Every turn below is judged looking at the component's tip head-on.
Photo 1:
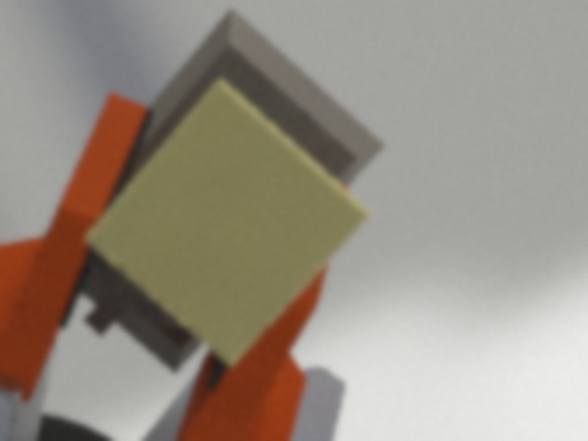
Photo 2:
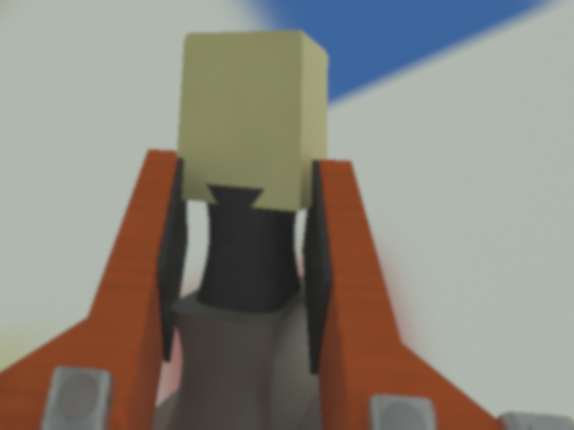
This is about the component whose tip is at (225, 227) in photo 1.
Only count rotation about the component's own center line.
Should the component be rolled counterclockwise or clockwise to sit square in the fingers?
Counterclockwise
